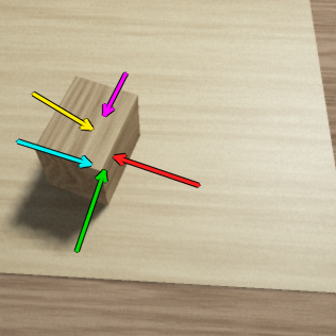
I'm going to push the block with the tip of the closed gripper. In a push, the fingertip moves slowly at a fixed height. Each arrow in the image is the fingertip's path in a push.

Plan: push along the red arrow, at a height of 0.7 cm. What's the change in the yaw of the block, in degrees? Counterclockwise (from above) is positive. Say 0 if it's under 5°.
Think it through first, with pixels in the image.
The push goes from [198, 185] to [115, 157].
In the image, it goes mostly left.
The center of mass is at [92, 141]. Projected to the push's height, it's at [94, 150].
The push's line passes through the center of mass.
Pushing left, through the center of mass, slides it with almost no turn.
Answer: 0
